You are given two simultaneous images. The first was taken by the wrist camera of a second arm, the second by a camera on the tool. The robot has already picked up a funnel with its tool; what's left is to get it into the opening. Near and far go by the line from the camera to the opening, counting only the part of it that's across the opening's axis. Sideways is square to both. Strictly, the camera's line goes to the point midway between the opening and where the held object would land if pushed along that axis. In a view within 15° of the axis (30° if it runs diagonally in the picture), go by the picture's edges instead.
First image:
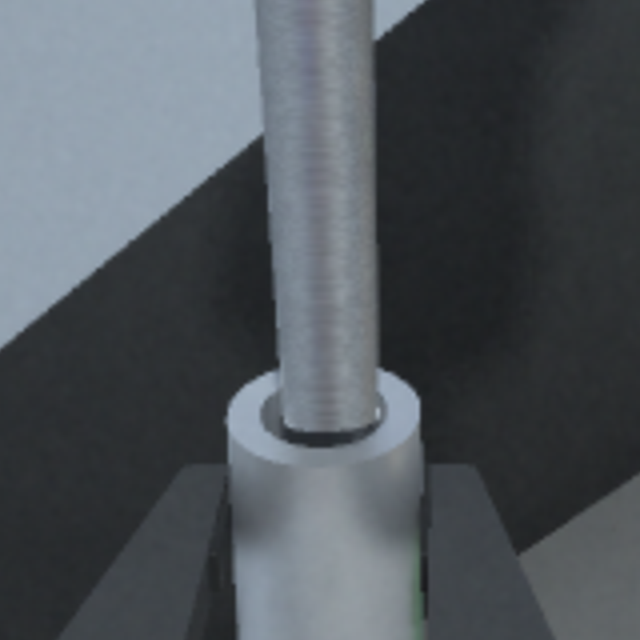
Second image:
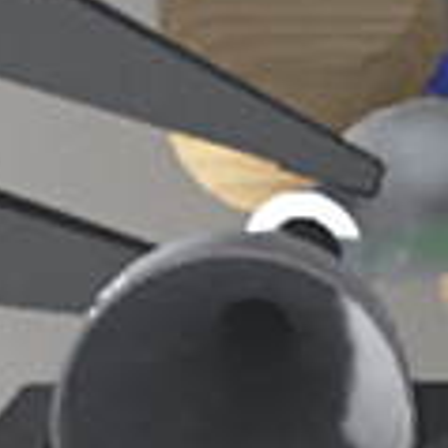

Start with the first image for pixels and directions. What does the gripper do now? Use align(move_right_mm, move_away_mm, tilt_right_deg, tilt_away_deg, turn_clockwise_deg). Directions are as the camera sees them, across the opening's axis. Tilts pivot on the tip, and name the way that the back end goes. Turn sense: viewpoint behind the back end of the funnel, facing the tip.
align(-0.7, 4.8, 1, -17, 0)
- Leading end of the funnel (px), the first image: (331,418)
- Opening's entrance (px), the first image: (324,411)
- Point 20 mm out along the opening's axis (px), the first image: (319,241)
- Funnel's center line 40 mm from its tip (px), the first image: (315,32)
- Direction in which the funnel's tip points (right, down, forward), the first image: [0.04, 1.00, 0.03]
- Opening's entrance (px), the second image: (303,256)
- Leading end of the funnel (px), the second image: (270,255)
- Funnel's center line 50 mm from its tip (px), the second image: (251,346)
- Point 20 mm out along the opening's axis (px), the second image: (260,280)
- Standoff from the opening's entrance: 2.1 mm
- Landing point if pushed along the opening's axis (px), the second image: (274,253)
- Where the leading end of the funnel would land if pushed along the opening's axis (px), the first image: (331,436)
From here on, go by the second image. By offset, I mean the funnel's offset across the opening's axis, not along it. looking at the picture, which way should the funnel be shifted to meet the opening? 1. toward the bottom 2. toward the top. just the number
1
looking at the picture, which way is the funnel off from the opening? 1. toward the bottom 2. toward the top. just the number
2
